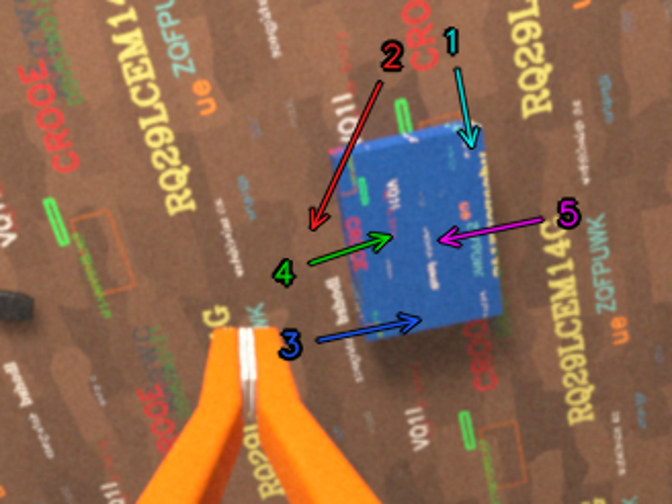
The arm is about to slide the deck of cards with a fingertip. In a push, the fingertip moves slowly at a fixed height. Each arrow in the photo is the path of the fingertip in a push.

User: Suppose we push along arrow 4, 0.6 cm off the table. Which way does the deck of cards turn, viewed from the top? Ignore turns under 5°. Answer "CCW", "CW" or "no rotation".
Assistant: no rotation
